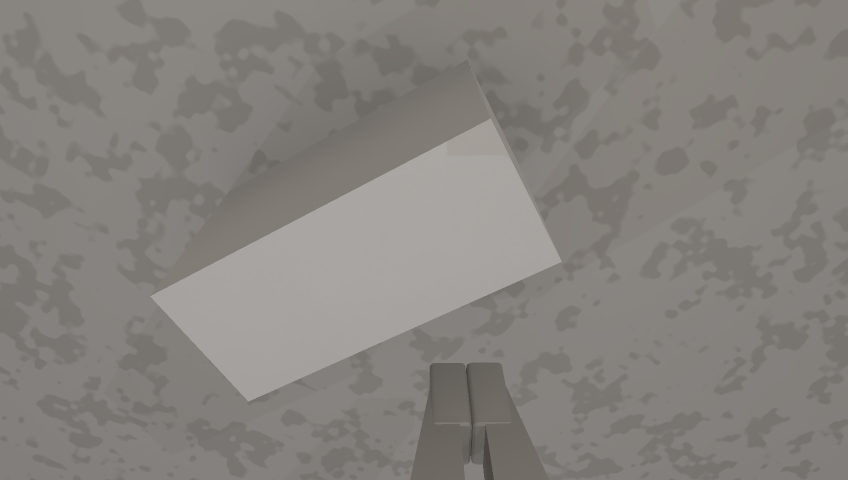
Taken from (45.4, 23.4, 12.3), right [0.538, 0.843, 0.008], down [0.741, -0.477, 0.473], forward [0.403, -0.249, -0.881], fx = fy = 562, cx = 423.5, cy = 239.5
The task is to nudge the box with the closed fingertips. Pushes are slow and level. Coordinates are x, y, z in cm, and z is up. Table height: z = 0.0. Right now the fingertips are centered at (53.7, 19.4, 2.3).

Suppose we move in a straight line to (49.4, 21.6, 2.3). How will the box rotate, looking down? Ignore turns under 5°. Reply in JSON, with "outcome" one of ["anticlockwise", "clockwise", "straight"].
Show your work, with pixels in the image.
The push goes from (465, 381) to (453, 193).
In the image, it goes mostly up.
The center of mass is at (364, 220).
The push's line passes right of the center of mass.
Pushing up, right of the center of mass, turns it counterclockwise.
Answer: {"outcome": "anticlockwise"}

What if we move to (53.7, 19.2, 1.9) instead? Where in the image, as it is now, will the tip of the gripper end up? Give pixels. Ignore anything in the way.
(457, 375)
